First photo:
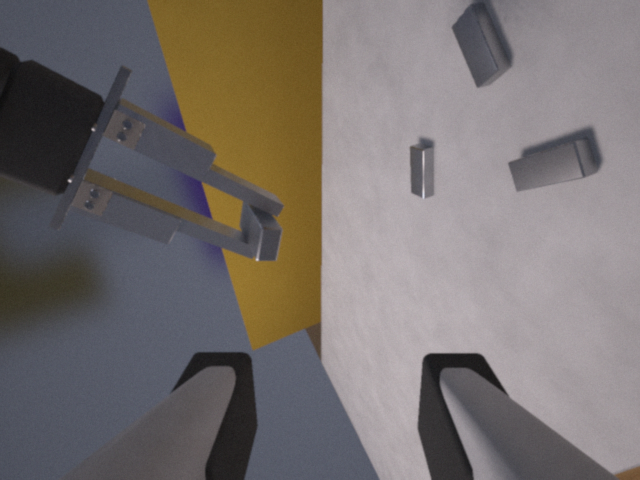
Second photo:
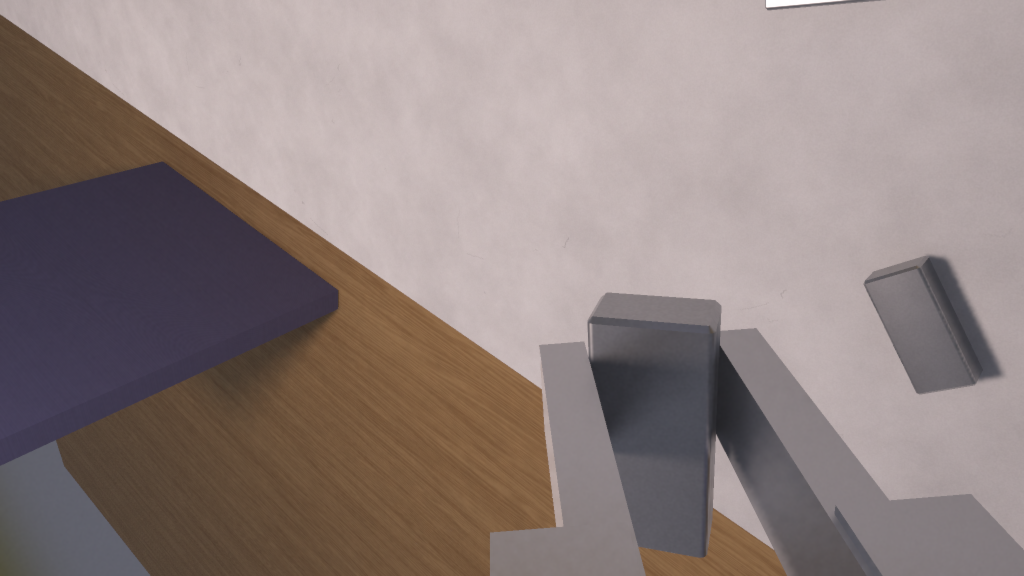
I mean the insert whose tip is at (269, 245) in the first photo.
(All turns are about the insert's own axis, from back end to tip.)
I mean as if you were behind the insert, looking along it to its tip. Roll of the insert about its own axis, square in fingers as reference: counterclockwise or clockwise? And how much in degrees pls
21° clockwise
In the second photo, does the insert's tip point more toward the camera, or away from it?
away
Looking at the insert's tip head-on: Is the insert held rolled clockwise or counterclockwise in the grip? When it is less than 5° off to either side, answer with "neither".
counterclockwise
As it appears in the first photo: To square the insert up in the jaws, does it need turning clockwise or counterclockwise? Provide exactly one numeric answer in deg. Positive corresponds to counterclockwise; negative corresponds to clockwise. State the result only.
-21
